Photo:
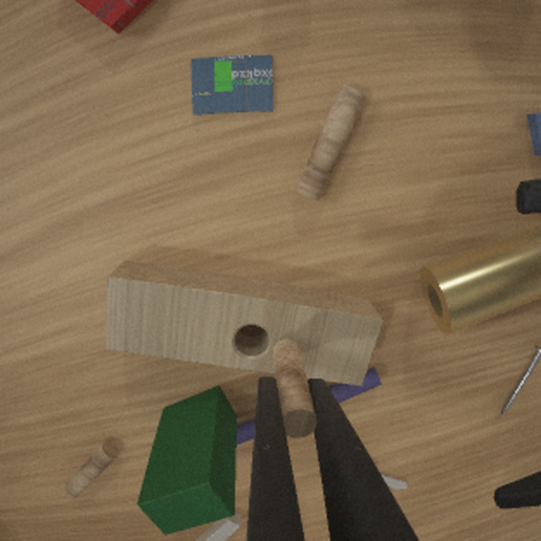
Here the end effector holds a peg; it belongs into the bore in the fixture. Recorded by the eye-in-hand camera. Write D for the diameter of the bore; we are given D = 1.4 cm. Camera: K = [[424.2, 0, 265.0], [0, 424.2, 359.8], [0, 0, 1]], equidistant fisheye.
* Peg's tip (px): [286, 351]
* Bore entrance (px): [251, 341]
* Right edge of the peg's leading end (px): [299, 350]
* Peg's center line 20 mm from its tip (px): [290, 376]
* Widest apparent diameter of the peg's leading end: 27 px
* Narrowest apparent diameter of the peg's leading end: 24 px
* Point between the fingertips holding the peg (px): [291, 382]
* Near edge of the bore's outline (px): [249, 326]
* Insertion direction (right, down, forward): [-0.04, -0.47, 0.88]
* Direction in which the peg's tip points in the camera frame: [-0.04, -0.47, 0.88]
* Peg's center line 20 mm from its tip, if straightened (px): [290, 376]
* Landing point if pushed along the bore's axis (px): [285, 346]
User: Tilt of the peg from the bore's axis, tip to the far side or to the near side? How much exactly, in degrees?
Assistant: 0 deg
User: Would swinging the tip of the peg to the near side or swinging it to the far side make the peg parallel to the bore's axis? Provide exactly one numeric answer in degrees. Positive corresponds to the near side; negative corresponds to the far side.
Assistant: 0
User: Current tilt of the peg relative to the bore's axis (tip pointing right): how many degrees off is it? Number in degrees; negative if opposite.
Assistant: 0
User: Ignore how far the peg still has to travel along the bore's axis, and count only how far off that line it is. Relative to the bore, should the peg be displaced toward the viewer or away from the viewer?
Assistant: Toward the viewer
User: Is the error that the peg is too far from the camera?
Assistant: Yes
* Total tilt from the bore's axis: 0 deg
